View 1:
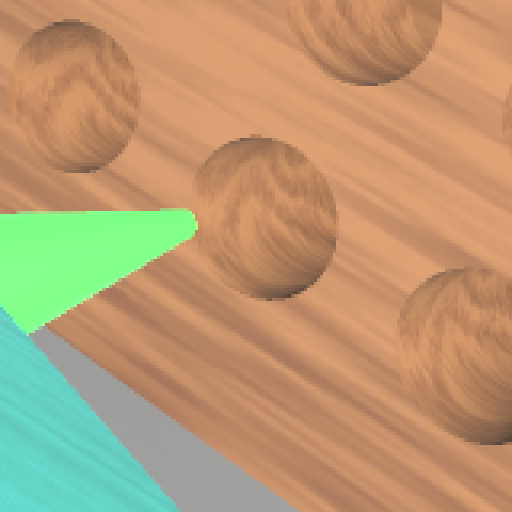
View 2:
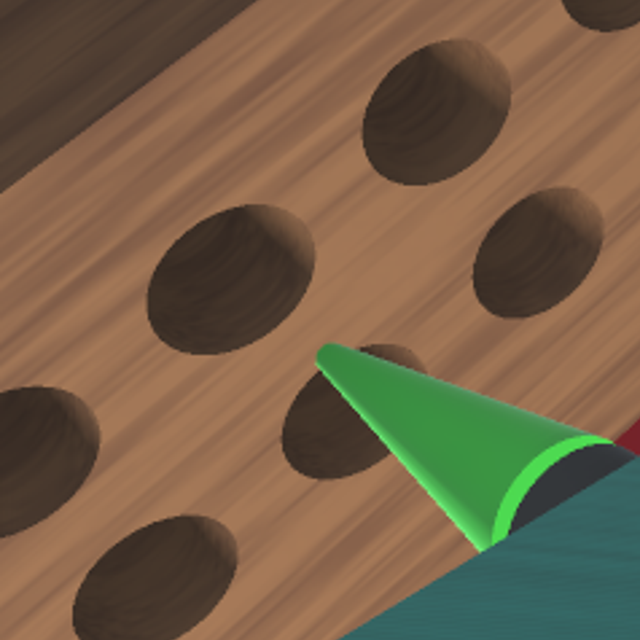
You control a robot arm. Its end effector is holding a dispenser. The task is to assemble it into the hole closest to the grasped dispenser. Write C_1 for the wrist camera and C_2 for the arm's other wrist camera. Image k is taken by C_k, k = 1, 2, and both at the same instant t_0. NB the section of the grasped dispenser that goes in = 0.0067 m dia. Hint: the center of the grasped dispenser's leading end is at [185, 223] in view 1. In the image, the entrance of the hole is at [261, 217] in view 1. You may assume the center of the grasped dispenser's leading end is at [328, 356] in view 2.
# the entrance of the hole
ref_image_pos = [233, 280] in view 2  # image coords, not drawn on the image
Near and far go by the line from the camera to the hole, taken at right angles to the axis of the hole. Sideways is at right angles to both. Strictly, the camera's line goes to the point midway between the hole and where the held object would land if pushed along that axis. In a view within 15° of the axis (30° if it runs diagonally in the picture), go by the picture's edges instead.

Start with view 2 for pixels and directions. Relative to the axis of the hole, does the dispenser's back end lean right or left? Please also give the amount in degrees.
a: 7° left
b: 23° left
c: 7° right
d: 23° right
c
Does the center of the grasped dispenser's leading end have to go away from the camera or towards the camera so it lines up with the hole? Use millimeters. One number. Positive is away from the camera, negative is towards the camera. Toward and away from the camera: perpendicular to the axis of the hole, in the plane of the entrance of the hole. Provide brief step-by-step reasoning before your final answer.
View 2: tip at [328, 356], hole at [233, 280]
View 1: tip at [185, 223], hole at [261, 217]
Let g be the gap along the axis, d the offset away from view 2's camera, and s the offset to the right in view 2
s ≈ 0.7 mm
In view 2 it looks 5.4 mm out along the axis: 0.65 g + 0.76 d = 5.4
In view 1 it looks 3.6 mm out along the axis: 0.42 g - 0.65 d + 0.63 s = 3.6
Solving: g = 8.0 mm, d = 0.3 mm
=> -0.3
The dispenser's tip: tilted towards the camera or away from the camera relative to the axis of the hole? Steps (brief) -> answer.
If it were straight, the dispenser would be seen about 44° from end-on
It's seen about 37° from end-on
Its back end leans 44 - 37 = 7° towards the camera, so its tip points away from the camera
=> away
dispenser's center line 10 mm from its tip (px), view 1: [53, 261]
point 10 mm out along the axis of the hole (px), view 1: [175, 243]
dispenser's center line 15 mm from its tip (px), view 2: [517, 482]
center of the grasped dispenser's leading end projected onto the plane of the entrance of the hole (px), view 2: [249, 273]
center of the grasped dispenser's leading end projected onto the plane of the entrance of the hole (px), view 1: [251, 204]
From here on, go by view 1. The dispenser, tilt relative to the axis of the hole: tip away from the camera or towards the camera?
towards
